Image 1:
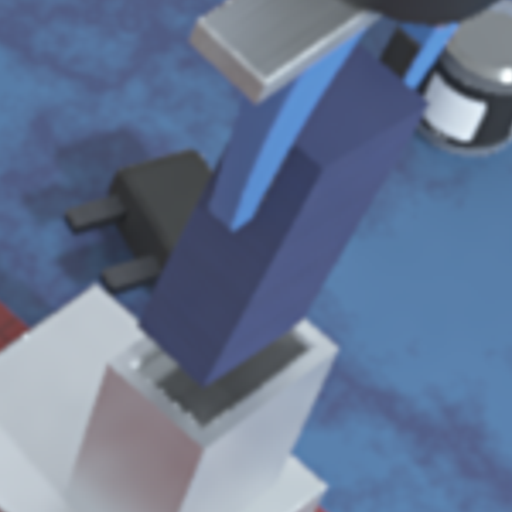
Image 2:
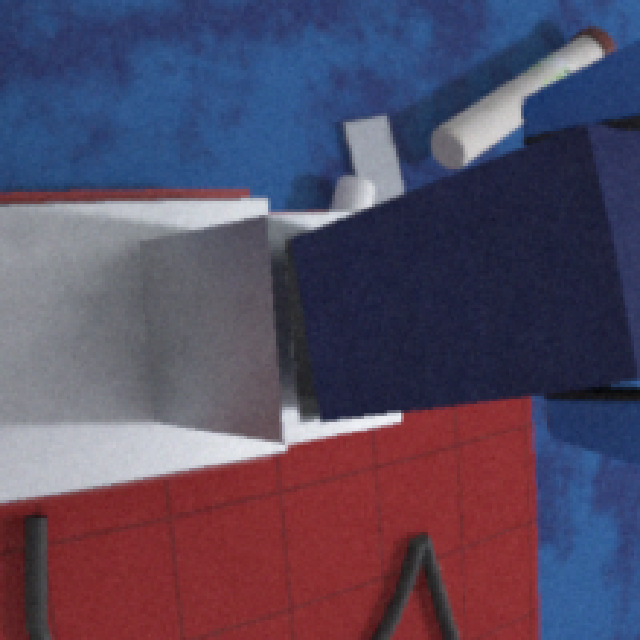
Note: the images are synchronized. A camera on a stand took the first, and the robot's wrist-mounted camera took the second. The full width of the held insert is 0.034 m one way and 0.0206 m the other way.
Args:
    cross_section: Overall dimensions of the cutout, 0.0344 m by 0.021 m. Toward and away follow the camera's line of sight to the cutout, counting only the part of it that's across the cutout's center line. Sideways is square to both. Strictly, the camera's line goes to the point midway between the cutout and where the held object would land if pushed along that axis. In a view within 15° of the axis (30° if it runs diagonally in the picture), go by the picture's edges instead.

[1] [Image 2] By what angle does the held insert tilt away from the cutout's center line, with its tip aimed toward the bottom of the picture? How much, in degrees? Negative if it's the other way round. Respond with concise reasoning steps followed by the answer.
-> Tip at [348, 324]
50 mm back along its center line: [564, 270]
If it were straight, that would be at [563, 318]
The difference has a component of 48.9 px toward the top of the picture
At about 6.84 px/mm, that's 48.9 / 6.84 = 7.1 mm
Its back end leans asin(7.1 / 50) = 8° that way, so its tip points toward the bottom of the picture
Answer: 8

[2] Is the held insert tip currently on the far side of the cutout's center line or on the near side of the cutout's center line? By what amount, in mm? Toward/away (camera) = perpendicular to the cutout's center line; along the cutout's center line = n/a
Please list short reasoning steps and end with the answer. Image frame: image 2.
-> Image 2: tip at [348, 324], cutout at [338, 323]
Image 1: tip at [219, 324], cutout at [223, 355]
Let g be the gap along the axis, d the offset away from image 2's camera, and s the offset downward in image 2
s ≈ 0.4 mm
In image 2 it looks 1.8 mm out along the axis: 0.63 g + 0.78 d = 1.8
In image 1 it looks 6.0 mm out along the axis: 0.64 g - 0.39 d - 0.66 s = 6.0
Solving: g = 7.5 mm, d = -3.8 mm
Answer: 3.8 mm to the near side

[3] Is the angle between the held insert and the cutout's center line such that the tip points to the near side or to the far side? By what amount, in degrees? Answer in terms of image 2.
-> 2° to the near side

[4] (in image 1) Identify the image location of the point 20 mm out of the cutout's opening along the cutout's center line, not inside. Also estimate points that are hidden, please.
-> [245, 298]

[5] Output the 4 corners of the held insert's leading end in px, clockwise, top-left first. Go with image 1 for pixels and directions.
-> [135, 325], [235, 263], [301, 322], [202, 387]

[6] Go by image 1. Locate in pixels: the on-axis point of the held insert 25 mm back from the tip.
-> [262, 245]

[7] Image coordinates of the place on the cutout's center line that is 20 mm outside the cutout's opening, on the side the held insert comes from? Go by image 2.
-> [407, 321]

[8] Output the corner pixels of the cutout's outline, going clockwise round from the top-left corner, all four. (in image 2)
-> [287, 237], [371, 234], [384, 402], [302, 418]

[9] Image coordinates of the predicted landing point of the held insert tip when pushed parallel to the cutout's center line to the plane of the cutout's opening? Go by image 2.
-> [323, 325]

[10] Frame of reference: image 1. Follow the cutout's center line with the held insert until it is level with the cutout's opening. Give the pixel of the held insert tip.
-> [210, 345]
